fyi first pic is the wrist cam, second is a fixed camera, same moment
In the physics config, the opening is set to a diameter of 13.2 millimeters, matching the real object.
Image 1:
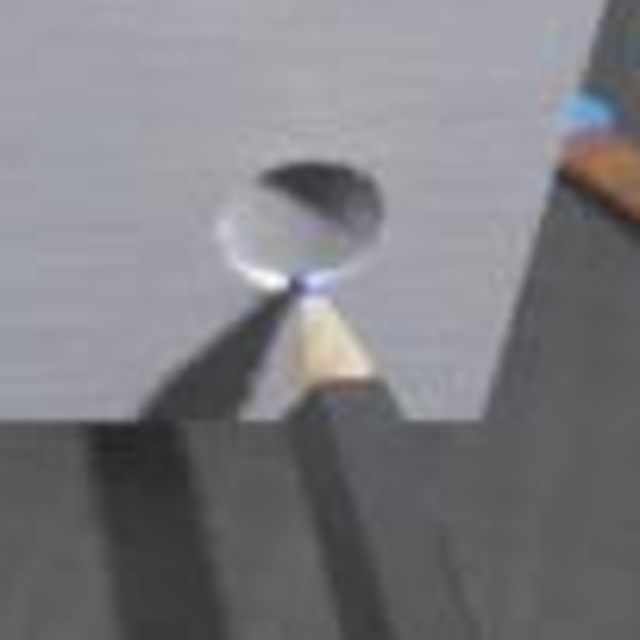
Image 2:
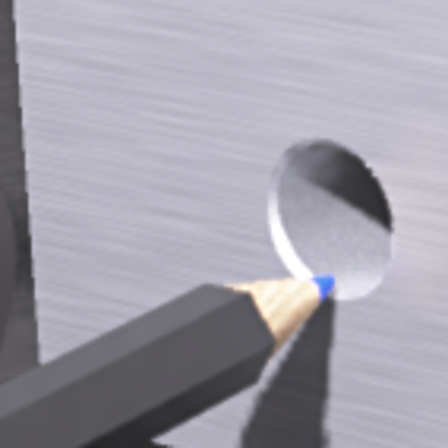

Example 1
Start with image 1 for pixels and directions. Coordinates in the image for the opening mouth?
[304, 225]
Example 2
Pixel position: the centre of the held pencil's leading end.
[300, 276]
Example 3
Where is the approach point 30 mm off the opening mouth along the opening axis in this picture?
[360, 524]
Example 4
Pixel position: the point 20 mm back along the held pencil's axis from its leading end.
[358, 468]
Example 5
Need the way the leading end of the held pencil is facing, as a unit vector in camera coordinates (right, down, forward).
[-0.10, -0.70, 0.71]
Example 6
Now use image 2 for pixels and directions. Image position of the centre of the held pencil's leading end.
[330, 281]
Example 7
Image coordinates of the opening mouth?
[330, 219]
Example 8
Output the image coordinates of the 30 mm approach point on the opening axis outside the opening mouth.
[84, 312]
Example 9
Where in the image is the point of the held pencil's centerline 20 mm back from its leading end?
[190, 354]
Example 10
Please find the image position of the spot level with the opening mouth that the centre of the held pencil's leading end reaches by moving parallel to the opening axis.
[335, 279]
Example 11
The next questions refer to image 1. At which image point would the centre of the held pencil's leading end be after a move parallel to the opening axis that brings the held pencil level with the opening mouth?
[299, 271]
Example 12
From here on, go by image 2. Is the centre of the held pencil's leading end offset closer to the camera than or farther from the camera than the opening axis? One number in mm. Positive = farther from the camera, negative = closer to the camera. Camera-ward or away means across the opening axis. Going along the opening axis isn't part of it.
2.1
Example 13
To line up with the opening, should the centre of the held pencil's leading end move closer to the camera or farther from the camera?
Closer
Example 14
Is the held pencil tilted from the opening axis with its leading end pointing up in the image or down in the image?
Up
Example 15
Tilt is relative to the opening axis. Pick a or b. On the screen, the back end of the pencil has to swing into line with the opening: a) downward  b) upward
b
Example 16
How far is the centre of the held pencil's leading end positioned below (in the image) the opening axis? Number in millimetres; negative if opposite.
5.0
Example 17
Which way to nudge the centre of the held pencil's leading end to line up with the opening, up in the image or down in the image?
Up
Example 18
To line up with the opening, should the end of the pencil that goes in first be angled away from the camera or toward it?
toward
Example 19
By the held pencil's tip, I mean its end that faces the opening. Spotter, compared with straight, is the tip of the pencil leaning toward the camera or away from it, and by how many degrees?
Away from the camera, 5°
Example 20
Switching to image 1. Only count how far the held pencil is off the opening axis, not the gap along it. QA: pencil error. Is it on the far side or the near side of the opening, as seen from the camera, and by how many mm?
Far side, 5.3 mm
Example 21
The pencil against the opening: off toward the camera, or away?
away
